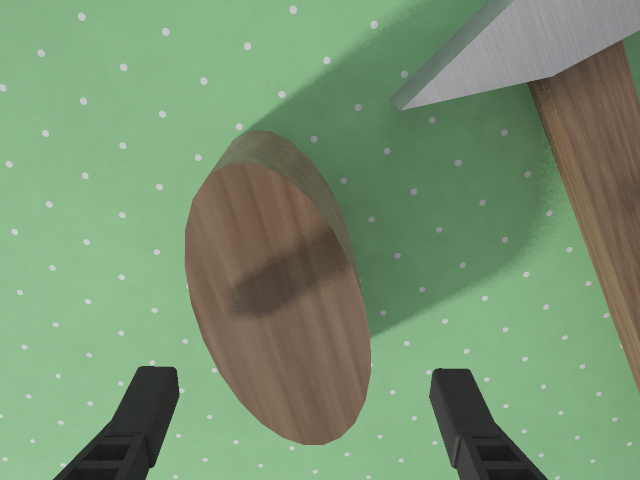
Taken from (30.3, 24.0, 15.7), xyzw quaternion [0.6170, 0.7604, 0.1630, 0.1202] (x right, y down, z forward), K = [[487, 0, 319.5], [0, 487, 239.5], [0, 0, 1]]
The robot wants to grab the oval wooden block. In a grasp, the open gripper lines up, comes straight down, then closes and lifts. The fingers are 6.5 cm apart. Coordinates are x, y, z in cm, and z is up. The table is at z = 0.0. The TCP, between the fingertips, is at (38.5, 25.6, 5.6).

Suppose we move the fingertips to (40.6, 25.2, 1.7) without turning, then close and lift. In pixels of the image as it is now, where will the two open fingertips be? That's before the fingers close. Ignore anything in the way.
(187, 355) and (375, 357)

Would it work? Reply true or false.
true
